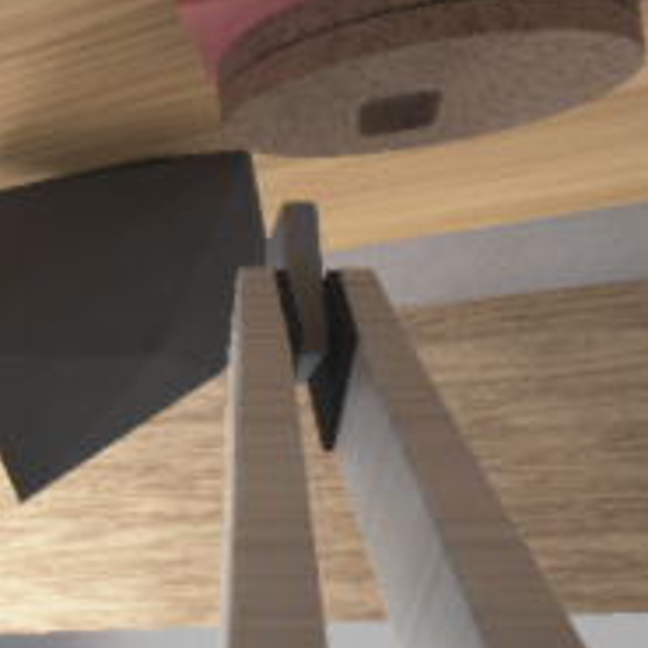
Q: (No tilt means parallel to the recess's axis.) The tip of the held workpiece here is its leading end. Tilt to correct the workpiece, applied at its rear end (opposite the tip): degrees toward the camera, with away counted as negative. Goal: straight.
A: -16°
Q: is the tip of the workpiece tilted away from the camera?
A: yes
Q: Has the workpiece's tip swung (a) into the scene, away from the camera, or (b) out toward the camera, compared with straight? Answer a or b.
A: a
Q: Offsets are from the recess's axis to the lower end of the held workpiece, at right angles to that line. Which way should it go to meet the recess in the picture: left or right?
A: Right
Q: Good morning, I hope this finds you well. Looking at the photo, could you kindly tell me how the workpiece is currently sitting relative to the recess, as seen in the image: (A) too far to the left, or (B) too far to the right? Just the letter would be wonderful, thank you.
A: A
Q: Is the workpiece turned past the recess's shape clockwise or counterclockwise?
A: clockwise
